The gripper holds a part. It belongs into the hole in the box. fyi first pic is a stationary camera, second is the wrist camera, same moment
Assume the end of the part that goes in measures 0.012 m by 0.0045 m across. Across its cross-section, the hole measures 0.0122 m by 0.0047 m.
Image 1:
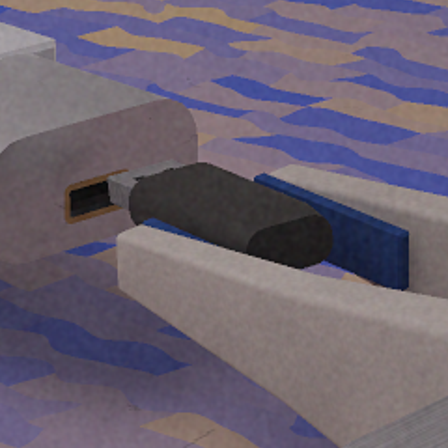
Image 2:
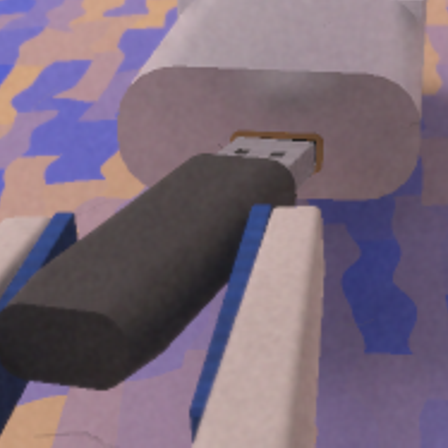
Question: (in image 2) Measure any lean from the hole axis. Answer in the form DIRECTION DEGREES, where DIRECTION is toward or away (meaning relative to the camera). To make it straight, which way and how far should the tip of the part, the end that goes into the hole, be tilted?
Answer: toward 2
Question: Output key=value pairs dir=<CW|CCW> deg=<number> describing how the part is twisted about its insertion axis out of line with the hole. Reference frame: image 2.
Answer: dir=CCW deg=4
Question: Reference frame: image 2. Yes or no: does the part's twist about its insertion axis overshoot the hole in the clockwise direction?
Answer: No
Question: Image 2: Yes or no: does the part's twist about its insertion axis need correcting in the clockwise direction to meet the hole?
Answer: Yes
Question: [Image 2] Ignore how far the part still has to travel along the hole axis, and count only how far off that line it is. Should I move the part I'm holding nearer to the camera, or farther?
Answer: I should move it farther.
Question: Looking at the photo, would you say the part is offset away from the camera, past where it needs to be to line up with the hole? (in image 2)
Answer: No
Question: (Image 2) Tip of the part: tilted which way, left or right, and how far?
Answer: 16° to the right
